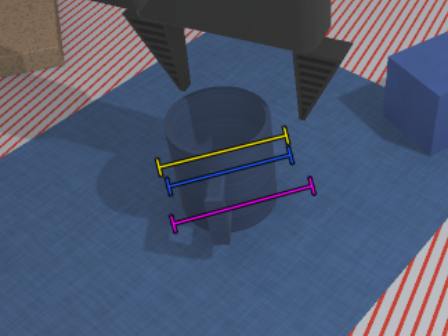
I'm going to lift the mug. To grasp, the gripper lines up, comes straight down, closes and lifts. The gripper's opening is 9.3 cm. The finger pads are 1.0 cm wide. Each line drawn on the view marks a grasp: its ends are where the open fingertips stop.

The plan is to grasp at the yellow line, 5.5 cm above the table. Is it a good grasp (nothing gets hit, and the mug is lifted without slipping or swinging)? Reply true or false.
true
